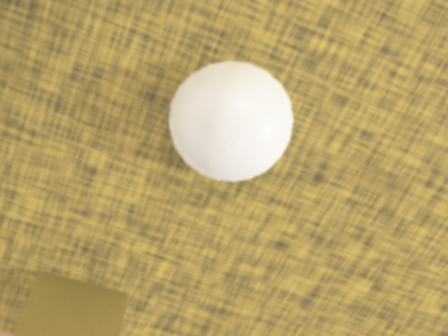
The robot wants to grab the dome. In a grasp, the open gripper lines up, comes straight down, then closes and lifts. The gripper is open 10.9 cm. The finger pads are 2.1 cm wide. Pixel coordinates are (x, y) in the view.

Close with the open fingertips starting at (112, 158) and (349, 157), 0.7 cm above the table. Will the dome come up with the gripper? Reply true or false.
true
